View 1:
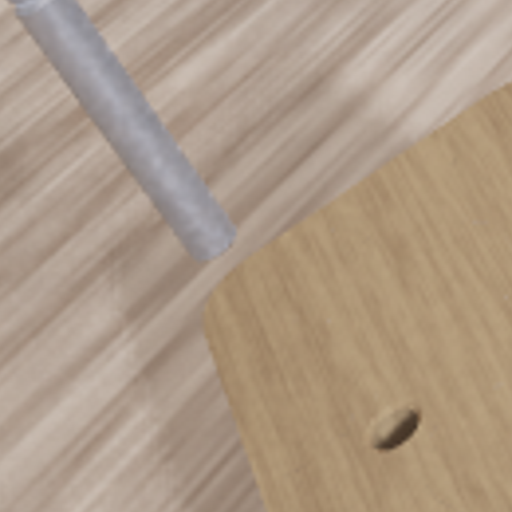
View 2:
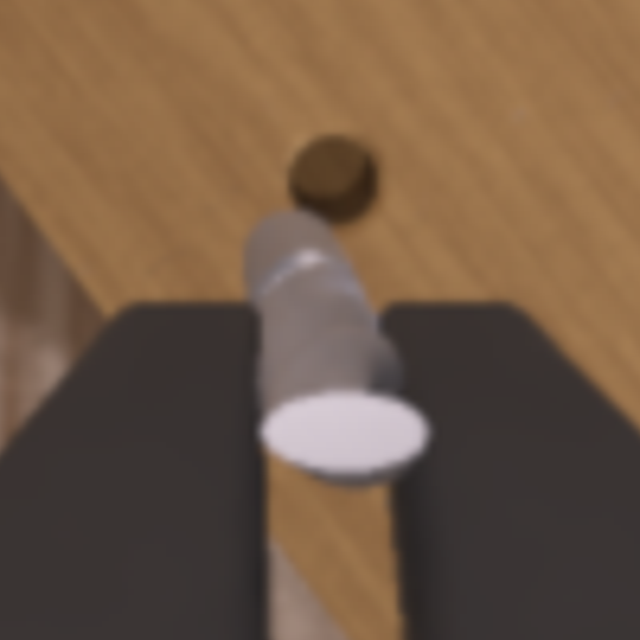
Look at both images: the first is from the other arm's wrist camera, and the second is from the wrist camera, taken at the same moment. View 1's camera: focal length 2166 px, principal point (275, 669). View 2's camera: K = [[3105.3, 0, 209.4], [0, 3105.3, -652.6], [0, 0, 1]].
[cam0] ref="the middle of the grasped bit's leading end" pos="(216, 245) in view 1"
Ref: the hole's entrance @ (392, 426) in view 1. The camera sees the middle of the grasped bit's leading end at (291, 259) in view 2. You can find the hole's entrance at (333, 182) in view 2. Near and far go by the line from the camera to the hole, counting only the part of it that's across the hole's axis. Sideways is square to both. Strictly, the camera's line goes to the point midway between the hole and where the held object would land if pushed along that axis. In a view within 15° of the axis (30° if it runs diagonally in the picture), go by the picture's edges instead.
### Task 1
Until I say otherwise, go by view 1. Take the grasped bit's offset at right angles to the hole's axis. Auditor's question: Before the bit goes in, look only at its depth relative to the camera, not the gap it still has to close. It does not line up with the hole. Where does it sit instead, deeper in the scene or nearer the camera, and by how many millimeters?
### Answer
Deeper in the scene, 2 mm

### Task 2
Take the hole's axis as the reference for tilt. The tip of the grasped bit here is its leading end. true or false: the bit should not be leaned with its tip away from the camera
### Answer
false

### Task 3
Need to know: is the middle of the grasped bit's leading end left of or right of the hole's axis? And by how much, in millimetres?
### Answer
left, 3 mm

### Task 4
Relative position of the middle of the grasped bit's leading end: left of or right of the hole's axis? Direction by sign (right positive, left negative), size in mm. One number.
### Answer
-3

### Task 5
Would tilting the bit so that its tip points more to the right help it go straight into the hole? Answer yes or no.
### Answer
yes

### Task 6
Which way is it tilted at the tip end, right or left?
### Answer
left
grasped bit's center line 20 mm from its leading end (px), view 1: (117, 107)
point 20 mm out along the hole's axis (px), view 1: (306, 315)
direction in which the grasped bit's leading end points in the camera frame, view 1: [0.50, 0.60, 0.62]
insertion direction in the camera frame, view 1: [0.52, 0.55, 0.65]
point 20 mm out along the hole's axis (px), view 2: (345, 219)
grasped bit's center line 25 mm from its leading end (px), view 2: (303, 297)
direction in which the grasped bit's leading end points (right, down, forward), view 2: [0.00, 0.21, 0.98]
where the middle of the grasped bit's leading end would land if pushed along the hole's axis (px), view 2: (279, 192)
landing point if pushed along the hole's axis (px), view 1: (364, 433)
